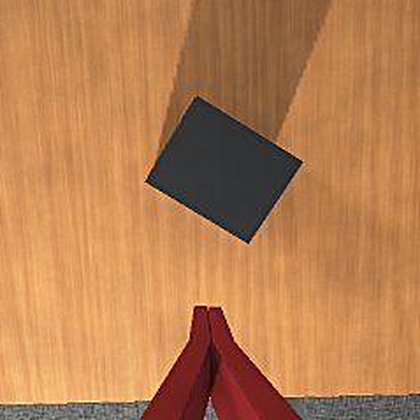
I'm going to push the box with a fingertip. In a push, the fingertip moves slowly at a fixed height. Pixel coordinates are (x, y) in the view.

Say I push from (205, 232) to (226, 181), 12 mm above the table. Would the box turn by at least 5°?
Yes
